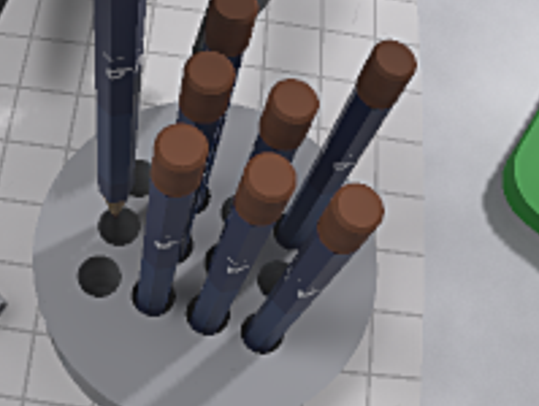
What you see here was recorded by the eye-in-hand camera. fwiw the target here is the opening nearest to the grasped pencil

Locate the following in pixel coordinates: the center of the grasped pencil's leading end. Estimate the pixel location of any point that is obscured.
(115, 216)
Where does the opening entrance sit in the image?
(119, 226)
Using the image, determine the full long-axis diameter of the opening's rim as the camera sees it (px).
43
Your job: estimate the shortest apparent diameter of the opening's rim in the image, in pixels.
40
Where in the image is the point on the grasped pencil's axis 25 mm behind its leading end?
(115, 187)
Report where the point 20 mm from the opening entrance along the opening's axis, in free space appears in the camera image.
(119, 203)
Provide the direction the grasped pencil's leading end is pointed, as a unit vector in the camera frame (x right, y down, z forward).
[-0.06, 0.39, 0.92]
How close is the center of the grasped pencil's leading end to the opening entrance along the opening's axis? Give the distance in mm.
Can't tell exactly from this far: roughly 0 to 12 mm. A closer look would help.
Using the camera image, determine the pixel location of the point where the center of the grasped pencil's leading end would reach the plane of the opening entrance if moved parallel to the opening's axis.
(115, 217)
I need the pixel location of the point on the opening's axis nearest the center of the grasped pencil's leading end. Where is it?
(119, 225)
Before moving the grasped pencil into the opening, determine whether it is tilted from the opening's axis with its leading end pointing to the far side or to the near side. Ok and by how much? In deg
0.0°
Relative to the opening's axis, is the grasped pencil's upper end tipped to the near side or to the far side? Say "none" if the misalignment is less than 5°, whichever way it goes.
none
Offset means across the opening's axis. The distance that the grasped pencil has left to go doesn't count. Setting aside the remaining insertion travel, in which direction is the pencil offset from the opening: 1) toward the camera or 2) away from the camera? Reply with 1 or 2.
2
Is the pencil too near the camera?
No
